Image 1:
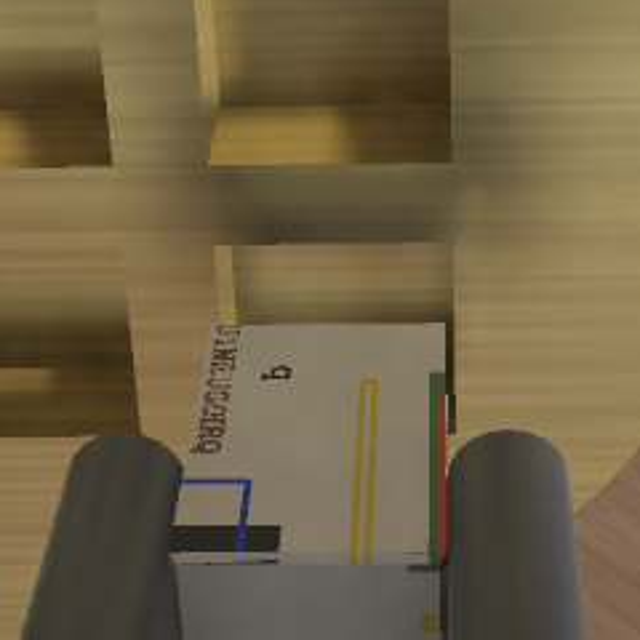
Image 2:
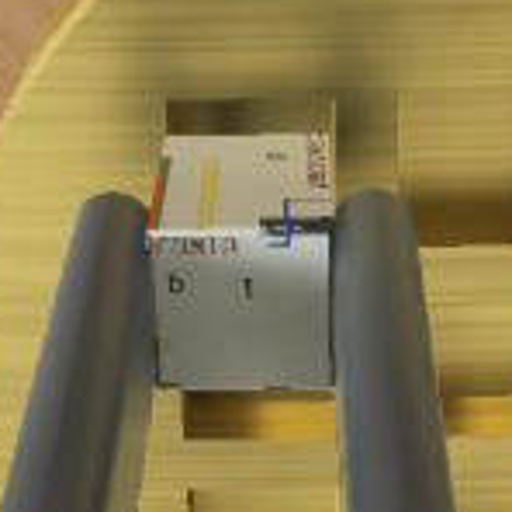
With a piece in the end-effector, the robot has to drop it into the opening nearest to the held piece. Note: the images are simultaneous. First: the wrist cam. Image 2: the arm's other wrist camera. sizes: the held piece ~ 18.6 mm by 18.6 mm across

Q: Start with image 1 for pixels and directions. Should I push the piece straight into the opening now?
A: Yes. It's lined up and straight, so slide it straight in.
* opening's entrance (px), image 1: (337, 341)
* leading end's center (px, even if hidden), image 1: (332, 413)
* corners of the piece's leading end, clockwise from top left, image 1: (218, 326), (437, 324), (441, 497), (232, 498)
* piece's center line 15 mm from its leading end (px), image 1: (322, 547)
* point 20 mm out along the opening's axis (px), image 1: (325, 505)
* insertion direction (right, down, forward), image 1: [0.02, -0.41, 0.91]
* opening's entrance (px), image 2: (251, 175)
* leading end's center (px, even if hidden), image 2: (249, 207)
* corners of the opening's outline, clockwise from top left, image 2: (164, 99), (332, 96), (334, 249), (172, 251)
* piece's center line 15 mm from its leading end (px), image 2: (245, 265)
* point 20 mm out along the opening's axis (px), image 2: (246, 247)
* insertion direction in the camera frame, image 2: [-0.02, -0.27, 0.96]
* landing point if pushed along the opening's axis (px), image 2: (251, 175)
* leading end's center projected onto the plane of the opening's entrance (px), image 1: (337, 342)
